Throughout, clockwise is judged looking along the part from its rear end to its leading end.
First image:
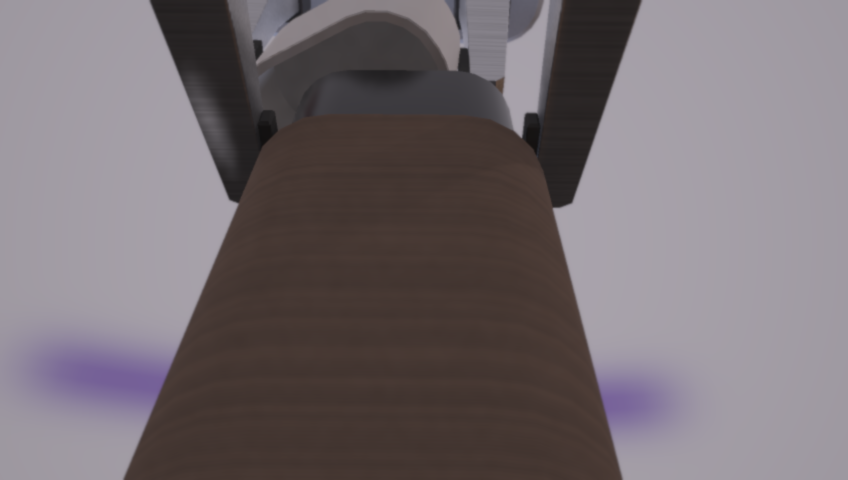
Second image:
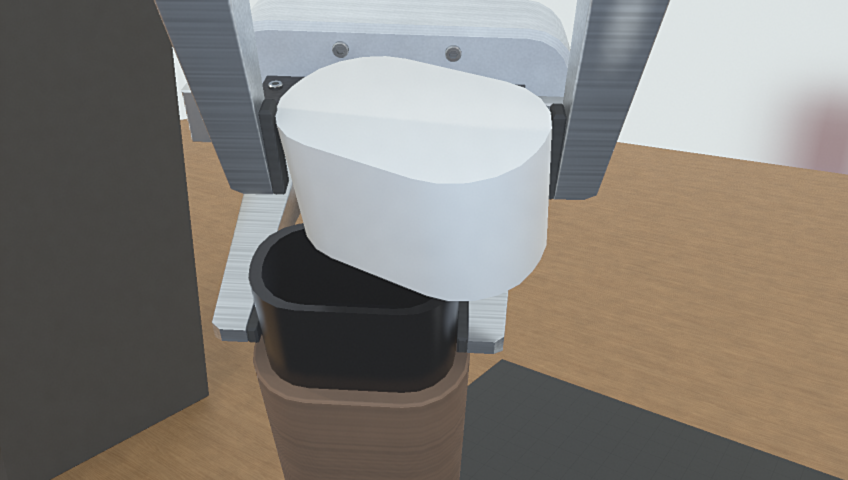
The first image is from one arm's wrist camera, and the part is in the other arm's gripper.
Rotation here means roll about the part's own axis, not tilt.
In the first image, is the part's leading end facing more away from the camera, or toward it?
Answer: toward
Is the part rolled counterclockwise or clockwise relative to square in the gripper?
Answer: clockwise
